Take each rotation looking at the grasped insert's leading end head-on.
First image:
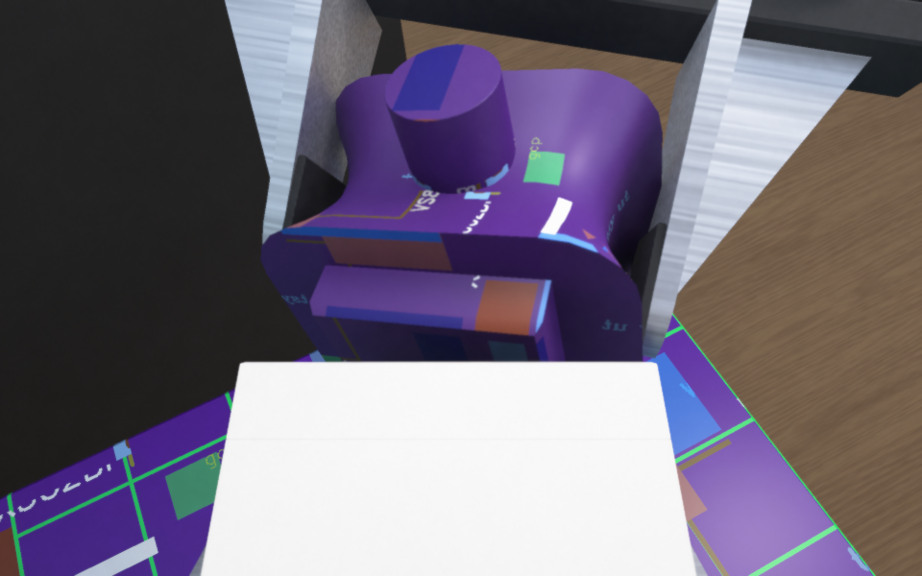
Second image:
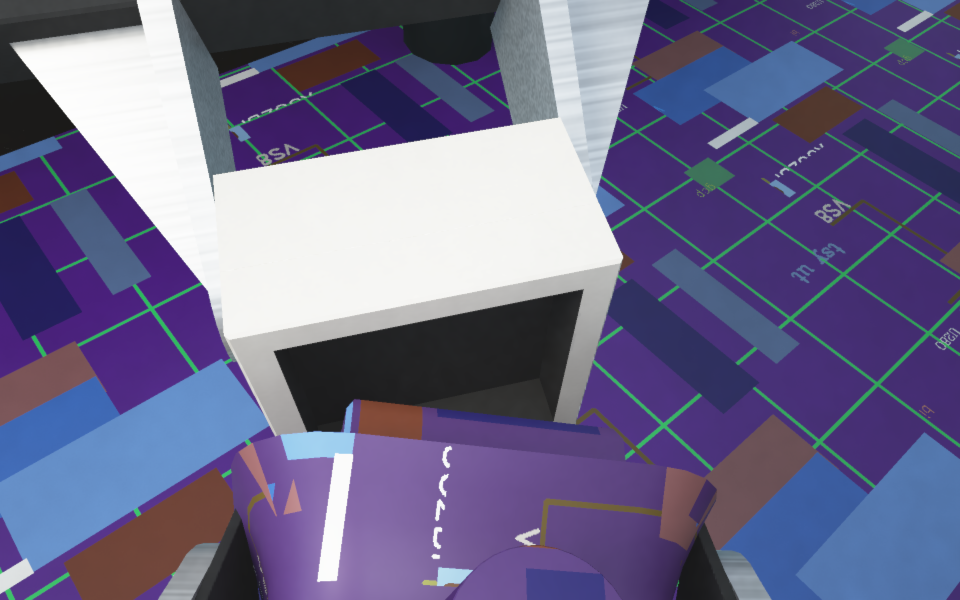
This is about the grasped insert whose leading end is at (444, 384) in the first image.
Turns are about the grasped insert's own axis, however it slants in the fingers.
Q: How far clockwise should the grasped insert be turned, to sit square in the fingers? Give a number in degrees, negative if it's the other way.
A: 13
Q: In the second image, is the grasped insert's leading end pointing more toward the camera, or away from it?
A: Away
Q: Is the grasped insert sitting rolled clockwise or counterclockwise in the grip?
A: Counterclockwise
